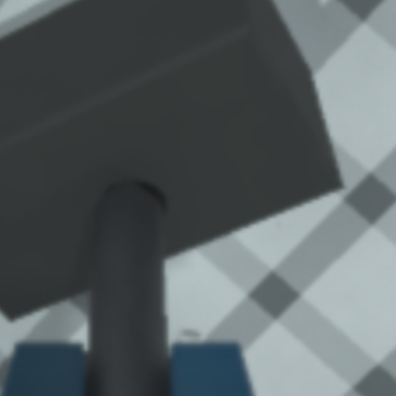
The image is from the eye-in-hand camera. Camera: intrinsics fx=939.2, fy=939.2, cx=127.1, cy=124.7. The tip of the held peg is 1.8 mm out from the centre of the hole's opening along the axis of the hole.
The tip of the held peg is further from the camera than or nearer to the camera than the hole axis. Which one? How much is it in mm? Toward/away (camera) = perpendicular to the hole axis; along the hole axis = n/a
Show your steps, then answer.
Tip at [127, 187], hole at [133, 206]
Gap along the axis ≈ 1.8 mm
Pushed straight in, it lands at [127, 179]
Its miss has a component of 27.4 px nearer to the camera
Scale that way ≈ 4.79 px/mm
Offset = 27.4 / 4.79 = 5.7 mm
Answer: nearer, 5.7 mm

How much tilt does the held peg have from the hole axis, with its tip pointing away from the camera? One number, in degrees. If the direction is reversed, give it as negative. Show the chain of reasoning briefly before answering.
Tip at [127, 187]
30 mm back along its center line: [127, 337]
If it were straight, that would be at [127, 338]
The difference has a component of 0.1 px nearer to the camera
At about 5.15 px/mm, that's 0.1 / 5.15 = 0.0 mm
Its back end leans asin(0.0 / 30) = 0° that way
Answer: 0

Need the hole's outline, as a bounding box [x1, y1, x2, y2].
[99, 180, 167, 231]

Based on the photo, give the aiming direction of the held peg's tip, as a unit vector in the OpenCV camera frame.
[0.00, -0.60, 0.80]

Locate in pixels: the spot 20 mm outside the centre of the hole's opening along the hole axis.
[133, 300]
